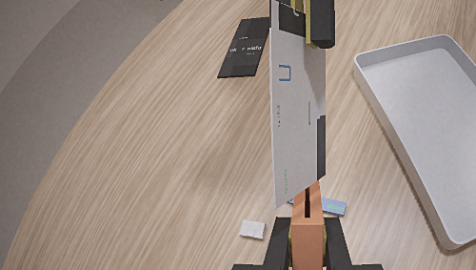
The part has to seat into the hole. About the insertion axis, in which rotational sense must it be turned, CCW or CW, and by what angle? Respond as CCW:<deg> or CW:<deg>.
CCW:26
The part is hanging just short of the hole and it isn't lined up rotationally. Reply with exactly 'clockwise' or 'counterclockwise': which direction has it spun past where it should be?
clockwise
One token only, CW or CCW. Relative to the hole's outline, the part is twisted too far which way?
CW
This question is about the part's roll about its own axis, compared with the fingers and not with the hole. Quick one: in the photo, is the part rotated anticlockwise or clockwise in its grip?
It's rotated clockwise in its grip.
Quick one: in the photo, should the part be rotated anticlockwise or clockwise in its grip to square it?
It should be rotated anticlockwise in its grip.
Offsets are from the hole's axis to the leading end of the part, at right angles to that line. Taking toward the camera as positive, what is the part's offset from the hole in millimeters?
14.1 mm
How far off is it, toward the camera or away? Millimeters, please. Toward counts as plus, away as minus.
+14.1 mm
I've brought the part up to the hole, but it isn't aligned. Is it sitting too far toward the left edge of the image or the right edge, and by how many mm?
The left edge, 2.0 mm
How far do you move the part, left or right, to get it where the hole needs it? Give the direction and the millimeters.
2.0 mm right
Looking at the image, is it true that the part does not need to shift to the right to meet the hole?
No
